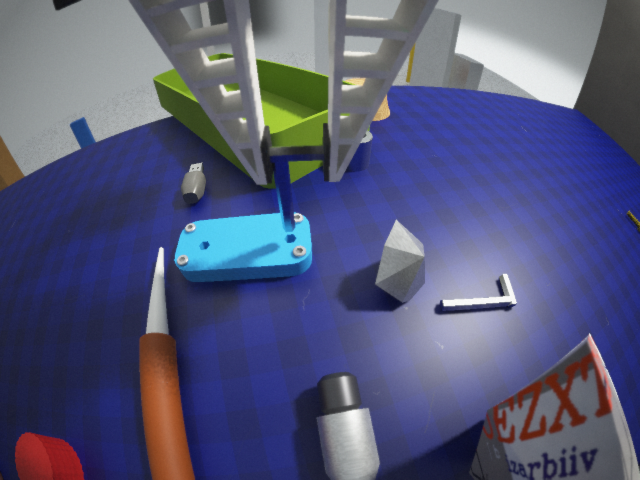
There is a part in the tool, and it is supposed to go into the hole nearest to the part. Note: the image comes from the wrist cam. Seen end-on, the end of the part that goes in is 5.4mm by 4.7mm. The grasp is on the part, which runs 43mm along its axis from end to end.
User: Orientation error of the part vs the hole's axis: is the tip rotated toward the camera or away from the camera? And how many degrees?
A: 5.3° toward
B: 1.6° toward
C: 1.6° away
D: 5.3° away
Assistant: D
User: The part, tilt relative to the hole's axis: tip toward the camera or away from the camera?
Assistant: away
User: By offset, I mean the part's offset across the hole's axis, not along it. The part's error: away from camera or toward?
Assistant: Toward the camera.
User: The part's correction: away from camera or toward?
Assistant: Away from the camera.
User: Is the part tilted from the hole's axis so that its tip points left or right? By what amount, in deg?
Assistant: right, 0.6°
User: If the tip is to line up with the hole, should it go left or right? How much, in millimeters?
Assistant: 0 mm
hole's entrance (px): [290, 238]
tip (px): [289, 228]
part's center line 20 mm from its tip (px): [284, 196]
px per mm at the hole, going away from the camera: 1.7
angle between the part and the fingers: 0.0°
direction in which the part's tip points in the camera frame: [0.01, 0.55, 0.84]
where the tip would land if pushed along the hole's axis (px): [291, 241]
